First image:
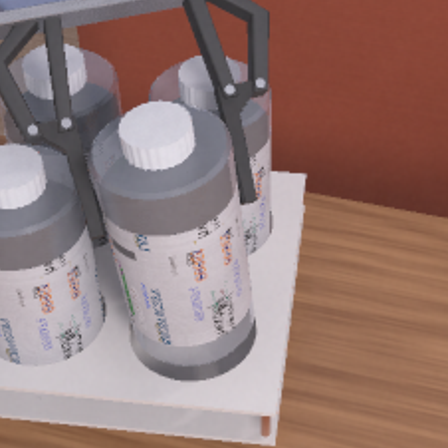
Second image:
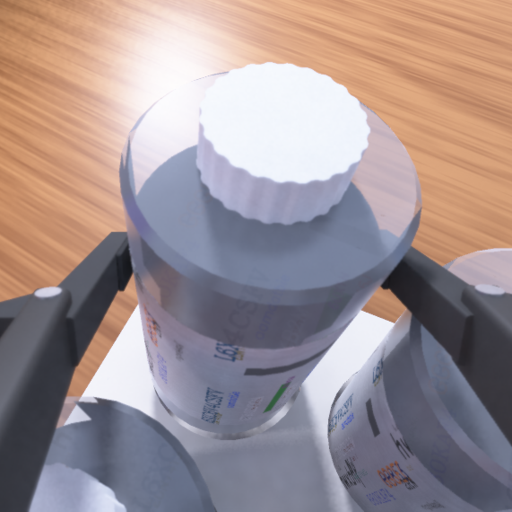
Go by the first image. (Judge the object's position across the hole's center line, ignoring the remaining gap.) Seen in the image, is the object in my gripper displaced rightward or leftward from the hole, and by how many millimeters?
Rightward, 1 mm
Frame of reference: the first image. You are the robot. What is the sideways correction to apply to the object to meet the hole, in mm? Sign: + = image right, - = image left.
-1 mm
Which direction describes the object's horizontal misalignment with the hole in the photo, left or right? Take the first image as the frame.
Right
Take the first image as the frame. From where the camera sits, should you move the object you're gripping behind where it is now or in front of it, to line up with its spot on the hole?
In front
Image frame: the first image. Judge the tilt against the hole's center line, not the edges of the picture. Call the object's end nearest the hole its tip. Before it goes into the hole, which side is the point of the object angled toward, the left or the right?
It's angled toward the right.
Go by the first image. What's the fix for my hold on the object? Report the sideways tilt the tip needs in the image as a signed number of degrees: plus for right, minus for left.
-5°
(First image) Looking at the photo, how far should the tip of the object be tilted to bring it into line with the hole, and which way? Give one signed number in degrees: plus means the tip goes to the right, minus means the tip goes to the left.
-5°
